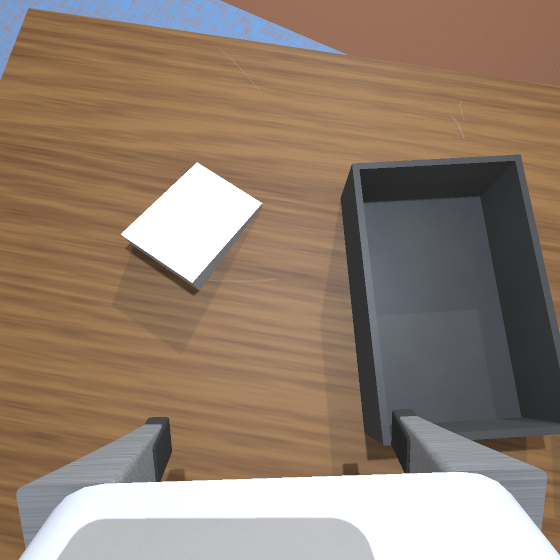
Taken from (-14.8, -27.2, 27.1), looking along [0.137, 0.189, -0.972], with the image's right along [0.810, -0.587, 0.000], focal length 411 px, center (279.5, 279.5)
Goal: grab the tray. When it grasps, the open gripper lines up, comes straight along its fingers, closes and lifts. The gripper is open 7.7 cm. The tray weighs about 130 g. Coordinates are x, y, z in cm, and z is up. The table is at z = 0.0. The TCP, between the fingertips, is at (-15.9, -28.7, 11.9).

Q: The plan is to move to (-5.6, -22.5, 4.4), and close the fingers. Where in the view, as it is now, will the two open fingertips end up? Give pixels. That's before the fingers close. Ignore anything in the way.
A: (294, 219) and (424, 215)

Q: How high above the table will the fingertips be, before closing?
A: 4.4 cm

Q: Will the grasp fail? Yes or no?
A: No

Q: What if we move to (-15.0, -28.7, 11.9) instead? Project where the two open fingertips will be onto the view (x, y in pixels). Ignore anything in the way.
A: (192, 419) and (410, 412)

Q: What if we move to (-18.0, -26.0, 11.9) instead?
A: (78, 405) and (296, 398)
